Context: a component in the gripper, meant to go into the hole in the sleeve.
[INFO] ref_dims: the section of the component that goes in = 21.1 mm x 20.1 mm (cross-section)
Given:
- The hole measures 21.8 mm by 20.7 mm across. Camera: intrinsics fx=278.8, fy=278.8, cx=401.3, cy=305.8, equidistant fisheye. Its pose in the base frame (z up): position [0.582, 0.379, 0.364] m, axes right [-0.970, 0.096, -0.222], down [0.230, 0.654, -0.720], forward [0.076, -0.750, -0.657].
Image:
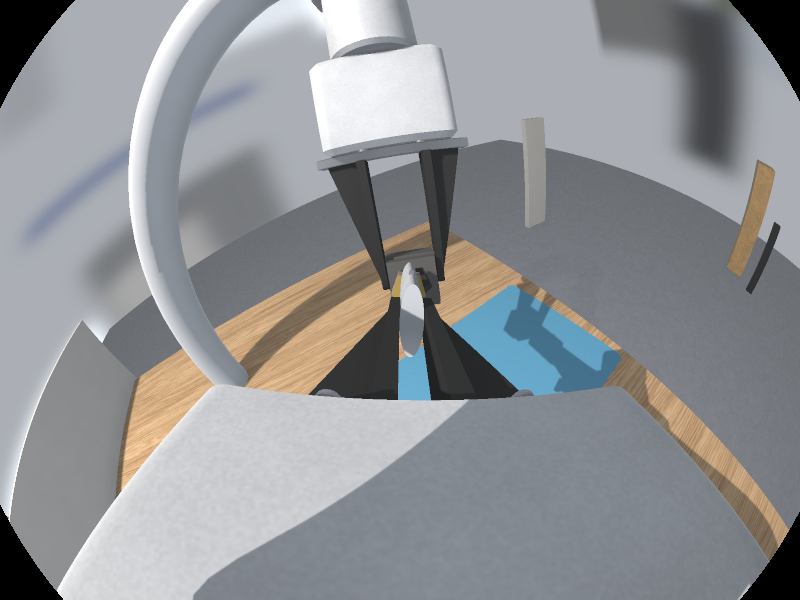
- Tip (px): (408, 285)
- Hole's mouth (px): (414, 283)
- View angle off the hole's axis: 14 degrees
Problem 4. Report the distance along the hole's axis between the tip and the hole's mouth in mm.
Can't tell exactly when looking along the axis: probably 0 to 6 mm. A look from the side would settle it.
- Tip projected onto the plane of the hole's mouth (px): (408, 283)
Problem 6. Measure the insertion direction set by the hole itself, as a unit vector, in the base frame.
[0.00, -0.92, -0.40]
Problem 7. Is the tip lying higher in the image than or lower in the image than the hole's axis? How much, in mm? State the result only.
0.1 mm lower
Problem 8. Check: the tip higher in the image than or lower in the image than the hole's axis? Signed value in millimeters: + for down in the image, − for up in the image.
0.1
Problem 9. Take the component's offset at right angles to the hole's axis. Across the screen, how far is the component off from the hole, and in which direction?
3.7 mm to the left
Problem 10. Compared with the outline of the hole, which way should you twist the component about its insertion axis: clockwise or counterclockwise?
Twist it counterclockwise.
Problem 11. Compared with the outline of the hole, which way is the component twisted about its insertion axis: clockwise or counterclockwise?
It's twisted clockwise.
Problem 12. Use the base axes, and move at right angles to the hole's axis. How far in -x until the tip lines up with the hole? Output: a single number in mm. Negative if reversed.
3.7
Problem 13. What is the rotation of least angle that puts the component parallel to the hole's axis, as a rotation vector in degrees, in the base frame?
[0, 0, 0]
